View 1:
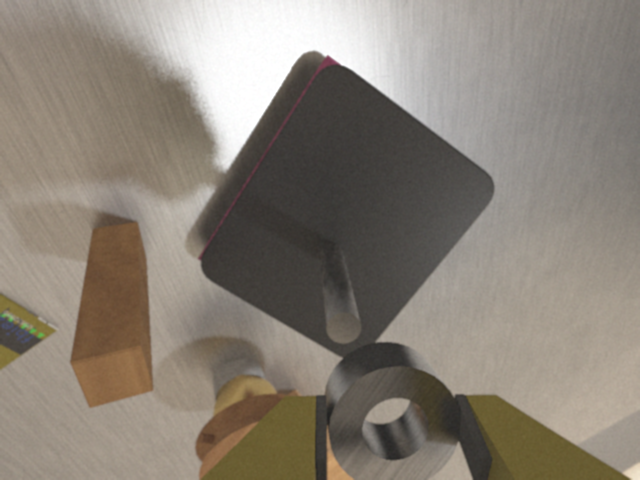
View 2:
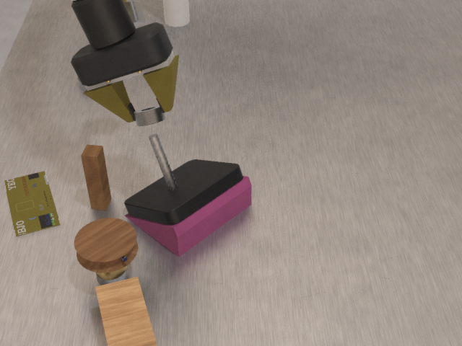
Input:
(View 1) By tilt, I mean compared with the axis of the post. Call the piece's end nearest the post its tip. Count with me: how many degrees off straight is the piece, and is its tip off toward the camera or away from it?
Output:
9 degrees, away from the camera.
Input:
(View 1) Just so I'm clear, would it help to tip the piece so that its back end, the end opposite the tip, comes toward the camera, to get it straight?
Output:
No
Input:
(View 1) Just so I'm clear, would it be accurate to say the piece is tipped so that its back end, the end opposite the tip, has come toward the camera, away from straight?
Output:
Yes
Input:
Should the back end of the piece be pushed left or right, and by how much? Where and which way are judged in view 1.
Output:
Left, 4°
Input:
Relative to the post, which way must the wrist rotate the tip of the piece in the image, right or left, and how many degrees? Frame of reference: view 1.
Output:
Right, 4 degrees
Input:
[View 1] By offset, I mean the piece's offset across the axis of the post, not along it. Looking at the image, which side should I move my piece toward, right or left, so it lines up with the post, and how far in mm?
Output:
Left, 6.1 mm
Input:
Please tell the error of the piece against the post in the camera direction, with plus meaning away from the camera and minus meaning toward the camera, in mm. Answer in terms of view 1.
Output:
+11.5 mm
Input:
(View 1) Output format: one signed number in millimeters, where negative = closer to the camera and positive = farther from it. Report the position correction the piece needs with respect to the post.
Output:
-11.5
